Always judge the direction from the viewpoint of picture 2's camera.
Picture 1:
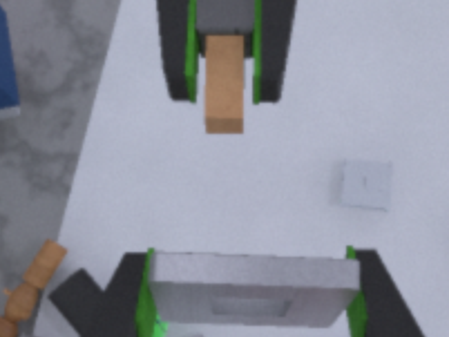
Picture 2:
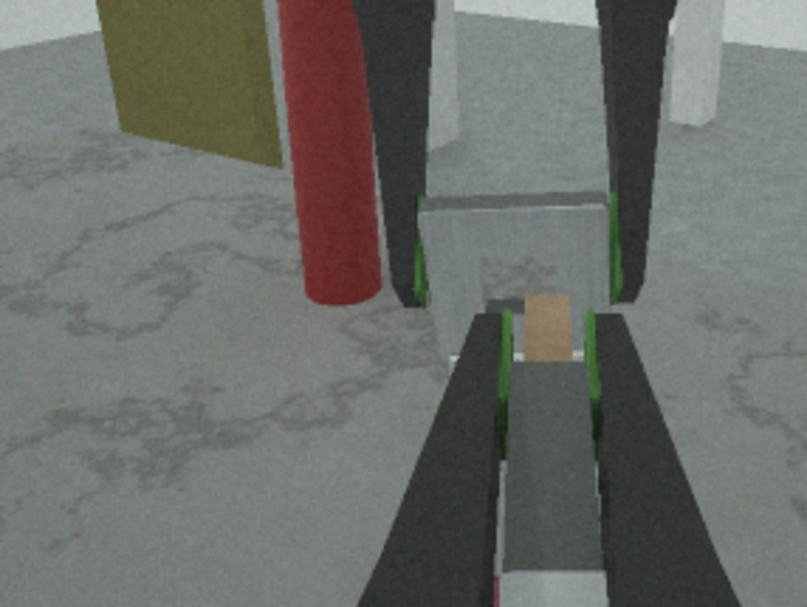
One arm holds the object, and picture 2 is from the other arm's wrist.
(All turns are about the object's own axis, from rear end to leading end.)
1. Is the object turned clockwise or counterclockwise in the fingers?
counterclockwise
